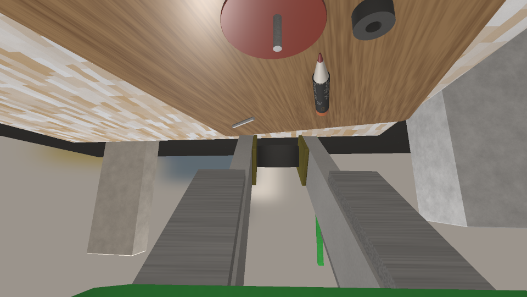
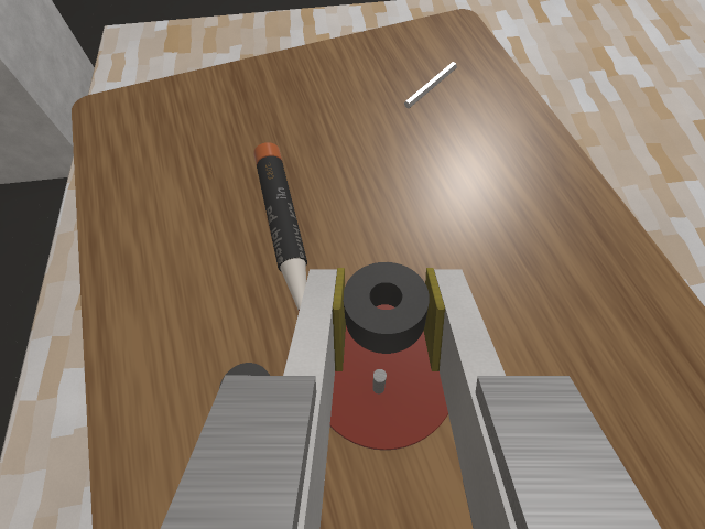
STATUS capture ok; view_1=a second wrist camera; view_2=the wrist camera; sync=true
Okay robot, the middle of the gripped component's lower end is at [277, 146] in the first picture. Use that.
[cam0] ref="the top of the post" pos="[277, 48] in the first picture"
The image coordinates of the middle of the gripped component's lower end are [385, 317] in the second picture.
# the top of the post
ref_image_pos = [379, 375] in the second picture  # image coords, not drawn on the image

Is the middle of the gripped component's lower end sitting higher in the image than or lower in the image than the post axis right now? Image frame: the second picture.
Higher

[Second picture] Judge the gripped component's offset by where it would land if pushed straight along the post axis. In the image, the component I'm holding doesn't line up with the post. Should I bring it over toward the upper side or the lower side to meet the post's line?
lower

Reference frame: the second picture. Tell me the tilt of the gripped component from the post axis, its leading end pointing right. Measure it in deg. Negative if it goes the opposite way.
0.8

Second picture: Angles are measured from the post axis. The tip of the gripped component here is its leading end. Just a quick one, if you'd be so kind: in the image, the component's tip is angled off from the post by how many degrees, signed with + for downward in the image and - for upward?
+9.4°

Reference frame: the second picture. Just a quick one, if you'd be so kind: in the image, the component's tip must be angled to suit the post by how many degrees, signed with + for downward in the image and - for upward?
-9.4°
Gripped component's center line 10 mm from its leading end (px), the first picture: [277, 161]
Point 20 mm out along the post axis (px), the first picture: [277, 74]
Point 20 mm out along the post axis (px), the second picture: [381, 364]
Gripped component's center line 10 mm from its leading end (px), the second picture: [385, 301]
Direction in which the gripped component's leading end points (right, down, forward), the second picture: [0.03, 0.61, 0.79]
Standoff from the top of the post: 70.6 mm
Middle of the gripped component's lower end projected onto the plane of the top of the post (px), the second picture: [379, 371]
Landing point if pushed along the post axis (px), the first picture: [277, 50]
